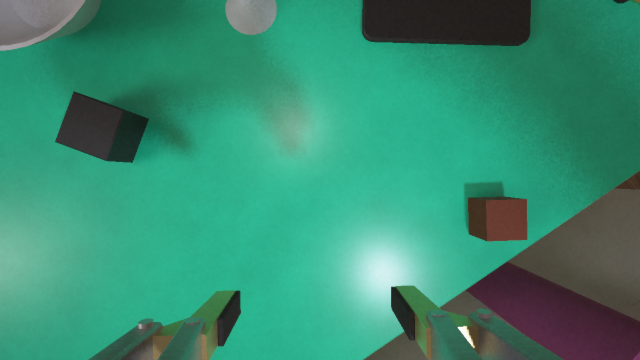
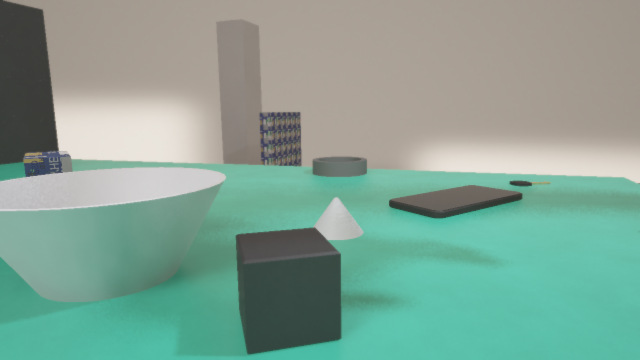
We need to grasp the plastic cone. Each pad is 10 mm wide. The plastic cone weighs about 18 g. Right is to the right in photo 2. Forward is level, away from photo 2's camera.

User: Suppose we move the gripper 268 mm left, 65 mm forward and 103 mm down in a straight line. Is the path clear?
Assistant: Yes
